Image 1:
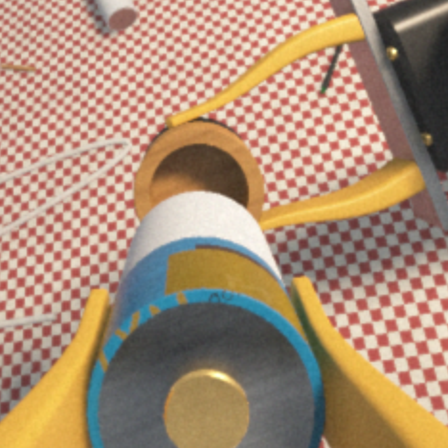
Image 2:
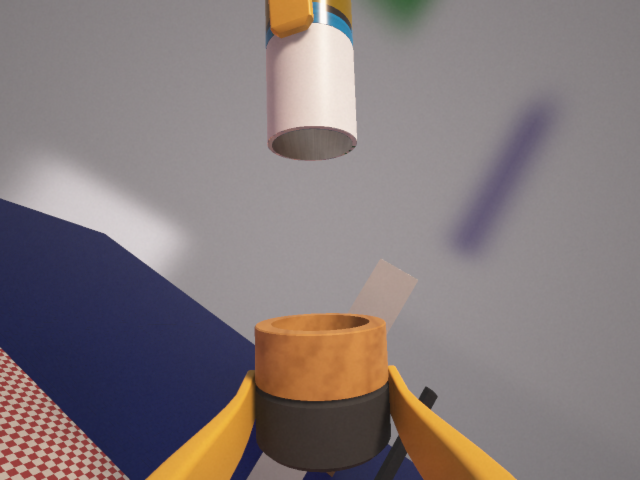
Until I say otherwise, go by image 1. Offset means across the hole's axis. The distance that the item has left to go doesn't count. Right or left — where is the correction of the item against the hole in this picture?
Right
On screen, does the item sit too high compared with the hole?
No
